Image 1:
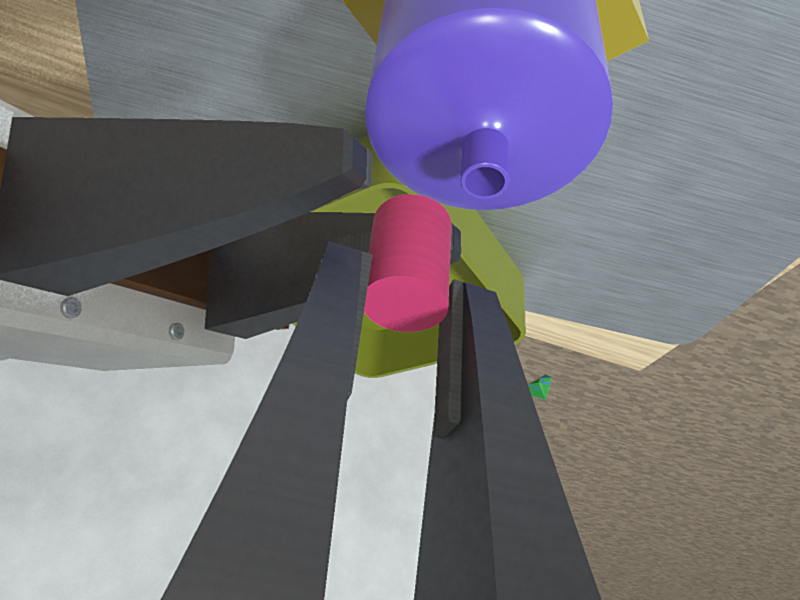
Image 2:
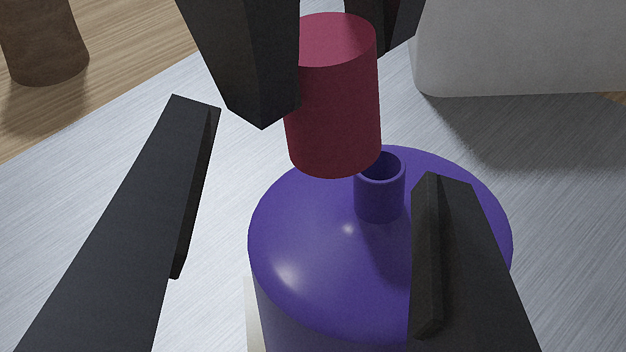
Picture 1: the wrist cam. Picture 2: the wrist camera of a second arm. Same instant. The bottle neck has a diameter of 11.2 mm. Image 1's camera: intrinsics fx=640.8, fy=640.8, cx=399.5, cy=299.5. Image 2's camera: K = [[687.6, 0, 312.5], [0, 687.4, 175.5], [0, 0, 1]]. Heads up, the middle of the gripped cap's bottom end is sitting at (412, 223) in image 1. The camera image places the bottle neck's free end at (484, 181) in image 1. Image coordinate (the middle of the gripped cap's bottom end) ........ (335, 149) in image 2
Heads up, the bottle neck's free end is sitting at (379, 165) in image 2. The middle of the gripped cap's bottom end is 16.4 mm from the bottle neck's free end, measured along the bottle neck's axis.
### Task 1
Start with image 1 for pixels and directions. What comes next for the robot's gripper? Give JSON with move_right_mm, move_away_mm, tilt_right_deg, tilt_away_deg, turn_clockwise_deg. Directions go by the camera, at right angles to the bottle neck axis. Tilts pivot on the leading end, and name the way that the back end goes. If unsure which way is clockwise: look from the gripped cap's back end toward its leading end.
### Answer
{"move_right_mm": 15.6, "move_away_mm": 2.4, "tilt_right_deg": -1, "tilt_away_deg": 4, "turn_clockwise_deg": 0}
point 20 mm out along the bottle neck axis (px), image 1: (483, 246)
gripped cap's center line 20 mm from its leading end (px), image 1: (405, 293)
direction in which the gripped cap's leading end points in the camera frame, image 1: [0.08, -0.76, 0.64]
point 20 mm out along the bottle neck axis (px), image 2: (380, 88)
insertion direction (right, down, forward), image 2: [0.05, 0.72, 0.69]
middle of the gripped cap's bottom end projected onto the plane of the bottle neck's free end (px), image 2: (337, 211)
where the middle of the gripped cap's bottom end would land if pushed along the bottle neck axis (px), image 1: (417, 171)
